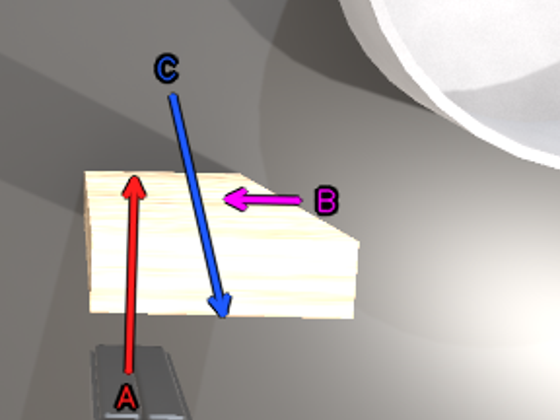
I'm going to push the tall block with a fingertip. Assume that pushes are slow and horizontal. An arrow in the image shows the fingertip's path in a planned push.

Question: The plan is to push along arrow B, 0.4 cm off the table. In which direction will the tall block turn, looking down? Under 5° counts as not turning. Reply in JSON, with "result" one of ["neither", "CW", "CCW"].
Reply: {"result": "neither"}
